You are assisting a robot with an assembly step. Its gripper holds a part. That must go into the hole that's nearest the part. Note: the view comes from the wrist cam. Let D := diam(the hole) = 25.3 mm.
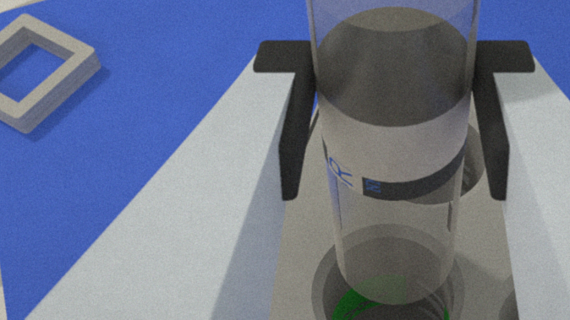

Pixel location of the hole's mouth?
[387, 290]
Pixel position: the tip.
[395, 252]
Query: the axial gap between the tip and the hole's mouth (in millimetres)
7.9
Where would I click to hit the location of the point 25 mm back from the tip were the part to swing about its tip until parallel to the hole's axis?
[392, 177]
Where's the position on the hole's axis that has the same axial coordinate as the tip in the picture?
[386, 270]
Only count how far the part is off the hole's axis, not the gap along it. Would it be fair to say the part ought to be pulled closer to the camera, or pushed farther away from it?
pulled
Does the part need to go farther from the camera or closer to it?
Closer to the camera, by 3.6 mm.
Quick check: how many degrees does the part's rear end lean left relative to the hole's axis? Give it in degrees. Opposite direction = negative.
-0.9
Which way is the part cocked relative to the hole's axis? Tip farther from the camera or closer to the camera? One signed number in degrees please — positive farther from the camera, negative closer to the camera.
0.6
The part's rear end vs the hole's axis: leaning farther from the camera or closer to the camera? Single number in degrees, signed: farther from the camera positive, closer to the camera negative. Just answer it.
-0.6
